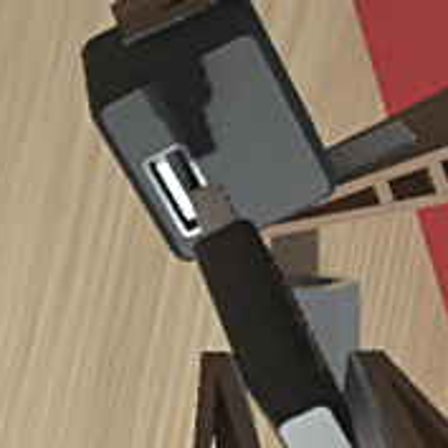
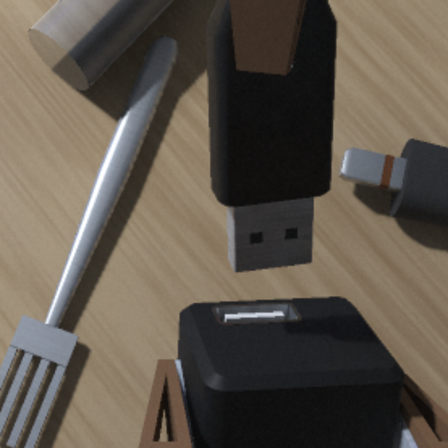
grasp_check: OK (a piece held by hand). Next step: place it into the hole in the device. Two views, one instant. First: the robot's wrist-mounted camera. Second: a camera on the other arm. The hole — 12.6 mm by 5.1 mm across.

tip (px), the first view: (221, 219)
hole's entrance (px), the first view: (183, 190)
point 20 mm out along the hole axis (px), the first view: (204, 269)
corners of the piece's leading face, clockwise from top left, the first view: (185, 194), (217, 177), (255, 243), (224, 259)
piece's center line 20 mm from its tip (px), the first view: (262, 314)
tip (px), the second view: (269, 261)
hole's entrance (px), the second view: (256, 313)
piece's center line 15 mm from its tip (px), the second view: (269, 172)
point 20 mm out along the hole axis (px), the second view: (266, 199)
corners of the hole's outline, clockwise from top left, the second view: (214, 307), (289, 304), (298, 319), (221, 323)
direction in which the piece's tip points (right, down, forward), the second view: [0.10, 0.88, 0.47]
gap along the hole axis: 11.2 mm
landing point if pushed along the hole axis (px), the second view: (263, 325)
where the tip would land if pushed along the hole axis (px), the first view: (208, 177)
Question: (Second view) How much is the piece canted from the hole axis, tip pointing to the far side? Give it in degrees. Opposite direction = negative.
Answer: 5
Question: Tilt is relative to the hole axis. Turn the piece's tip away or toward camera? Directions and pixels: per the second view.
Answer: toward
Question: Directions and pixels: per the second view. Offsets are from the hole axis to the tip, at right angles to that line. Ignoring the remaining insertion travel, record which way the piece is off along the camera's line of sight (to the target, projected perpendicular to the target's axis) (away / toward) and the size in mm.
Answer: Toward, 3.6 mm
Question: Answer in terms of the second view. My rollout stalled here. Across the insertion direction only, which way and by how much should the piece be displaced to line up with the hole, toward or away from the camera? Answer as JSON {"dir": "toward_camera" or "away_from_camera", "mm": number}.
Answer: {"dir": "away_from_camera", "mm": 3.6}
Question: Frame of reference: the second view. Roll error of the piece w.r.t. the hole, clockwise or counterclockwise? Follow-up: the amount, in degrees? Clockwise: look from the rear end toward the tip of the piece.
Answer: 0°
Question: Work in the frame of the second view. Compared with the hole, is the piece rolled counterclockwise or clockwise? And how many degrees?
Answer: 0°
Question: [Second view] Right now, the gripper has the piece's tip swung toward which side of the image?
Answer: Right
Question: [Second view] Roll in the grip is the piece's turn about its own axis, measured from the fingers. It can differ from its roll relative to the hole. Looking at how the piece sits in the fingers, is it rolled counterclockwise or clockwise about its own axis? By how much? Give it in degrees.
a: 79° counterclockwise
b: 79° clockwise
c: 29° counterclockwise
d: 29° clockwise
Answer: c
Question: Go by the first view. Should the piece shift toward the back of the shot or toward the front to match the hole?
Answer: Toward the back
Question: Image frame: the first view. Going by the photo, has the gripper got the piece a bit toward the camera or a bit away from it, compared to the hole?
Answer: A bit toward the camera, 1.0 mm.
